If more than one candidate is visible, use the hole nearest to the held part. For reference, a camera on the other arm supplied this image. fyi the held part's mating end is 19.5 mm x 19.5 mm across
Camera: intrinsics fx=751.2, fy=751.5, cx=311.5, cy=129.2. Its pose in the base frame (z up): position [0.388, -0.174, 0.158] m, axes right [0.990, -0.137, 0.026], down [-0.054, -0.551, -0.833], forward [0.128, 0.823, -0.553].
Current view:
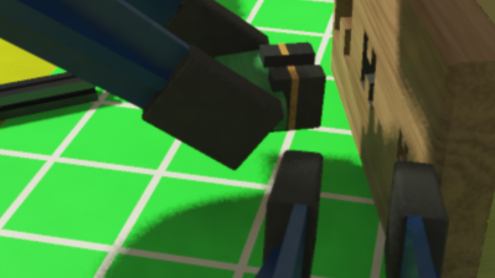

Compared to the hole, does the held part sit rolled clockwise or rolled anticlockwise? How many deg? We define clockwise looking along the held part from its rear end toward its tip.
Clockwise, 5°

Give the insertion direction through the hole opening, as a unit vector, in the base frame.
[1.00, 0.00, 0.00]

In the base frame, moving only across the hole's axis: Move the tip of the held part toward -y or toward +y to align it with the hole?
+y

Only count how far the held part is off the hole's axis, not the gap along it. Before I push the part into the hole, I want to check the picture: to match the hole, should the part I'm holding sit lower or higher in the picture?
higher

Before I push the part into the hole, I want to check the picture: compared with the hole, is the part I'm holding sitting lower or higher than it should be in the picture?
lower

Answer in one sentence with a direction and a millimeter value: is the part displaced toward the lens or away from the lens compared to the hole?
It is displaced 7.0 mm toward the lens.

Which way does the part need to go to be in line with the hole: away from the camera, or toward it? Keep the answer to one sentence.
It needs to go away from the camera.

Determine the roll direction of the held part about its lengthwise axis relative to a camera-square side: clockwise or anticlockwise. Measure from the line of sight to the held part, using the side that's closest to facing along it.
Clockwise

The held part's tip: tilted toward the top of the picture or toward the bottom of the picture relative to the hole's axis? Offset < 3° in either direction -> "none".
none

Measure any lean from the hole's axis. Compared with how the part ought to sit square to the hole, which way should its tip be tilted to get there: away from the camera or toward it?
Toward it

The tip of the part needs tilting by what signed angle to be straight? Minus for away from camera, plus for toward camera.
+7°

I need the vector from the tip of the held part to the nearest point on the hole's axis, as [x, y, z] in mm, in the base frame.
[0.0, 8.1, 0.0]
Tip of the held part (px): [316, 84]
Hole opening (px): [368, 69]
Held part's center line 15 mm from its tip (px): [269, 88]
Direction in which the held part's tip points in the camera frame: [0.96, -0.09, 0.25]
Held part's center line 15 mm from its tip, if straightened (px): [268, 86]
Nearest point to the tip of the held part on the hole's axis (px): [312, 71]
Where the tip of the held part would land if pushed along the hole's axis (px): [373, 81]
